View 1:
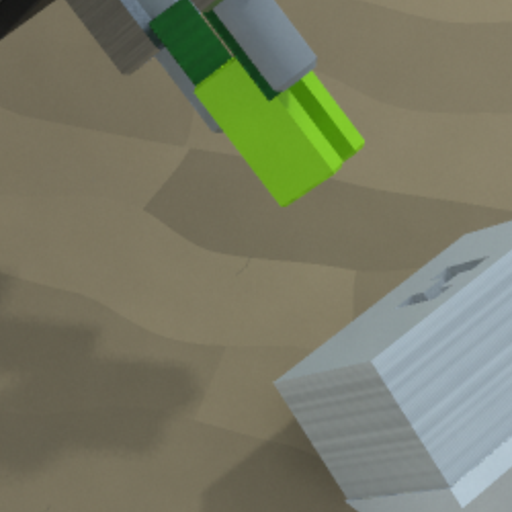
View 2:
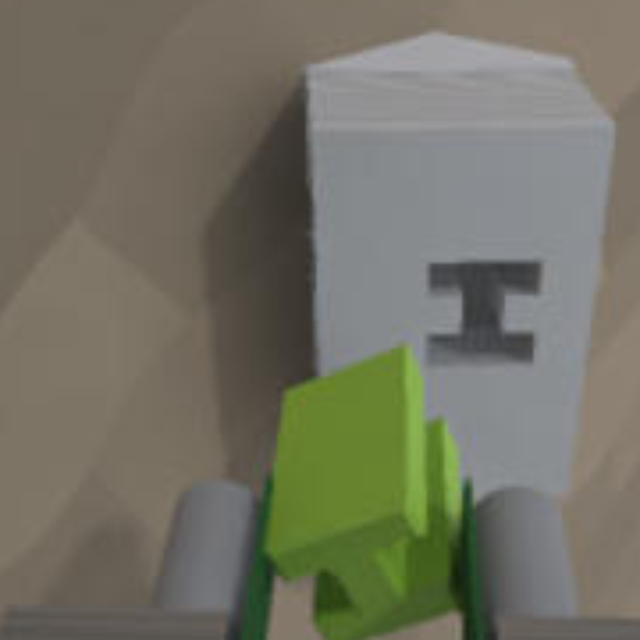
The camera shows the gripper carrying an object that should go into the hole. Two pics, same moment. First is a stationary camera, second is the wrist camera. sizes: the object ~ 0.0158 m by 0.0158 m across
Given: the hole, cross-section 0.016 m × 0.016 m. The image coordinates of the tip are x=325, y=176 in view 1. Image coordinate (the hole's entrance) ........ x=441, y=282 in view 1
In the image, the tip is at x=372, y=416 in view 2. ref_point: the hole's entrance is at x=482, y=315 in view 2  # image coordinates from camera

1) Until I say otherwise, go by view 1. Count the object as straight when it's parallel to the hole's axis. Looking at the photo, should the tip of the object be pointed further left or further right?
It should be pointed further left.
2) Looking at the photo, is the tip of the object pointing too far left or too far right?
It's pointing too far right.
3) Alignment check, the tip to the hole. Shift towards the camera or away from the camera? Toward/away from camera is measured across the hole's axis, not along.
towards
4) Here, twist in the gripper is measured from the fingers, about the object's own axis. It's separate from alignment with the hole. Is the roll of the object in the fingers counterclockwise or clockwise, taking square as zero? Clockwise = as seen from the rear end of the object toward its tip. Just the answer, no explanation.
counterclockwise
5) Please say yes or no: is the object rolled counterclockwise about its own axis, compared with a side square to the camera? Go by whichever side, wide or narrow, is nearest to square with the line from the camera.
no
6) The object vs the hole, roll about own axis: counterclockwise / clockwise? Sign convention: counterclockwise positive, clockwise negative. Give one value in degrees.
25
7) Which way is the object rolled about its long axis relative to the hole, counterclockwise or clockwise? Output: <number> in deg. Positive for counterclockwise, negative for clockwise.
25
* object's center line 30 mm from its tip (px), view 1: x=236, y=59
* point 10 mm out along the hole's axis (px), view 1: x=415, y=241
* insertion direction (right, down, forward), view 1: [0.53, 0.83, 0.16]
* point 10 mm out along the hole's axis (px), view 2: x=493, y=346
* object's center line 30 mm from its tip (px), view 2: x=367, y=578
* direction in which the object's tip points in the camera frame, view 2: [0.00, -0.67, 0.75]
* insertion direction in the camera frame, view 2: [-0.08, -0.62, 0.78]
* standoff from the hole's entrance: 28.8 mm
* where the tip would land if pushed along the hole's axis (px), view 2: x=360, y=314
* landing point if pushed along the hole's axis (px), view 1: x=397, y=293
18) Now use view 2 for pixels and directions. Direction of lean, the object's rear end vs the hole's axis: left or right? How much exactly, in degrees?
left, 5°
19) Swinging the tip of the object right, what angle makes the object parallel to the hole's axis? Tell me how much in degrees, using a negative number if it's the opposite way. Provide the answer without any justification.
-5
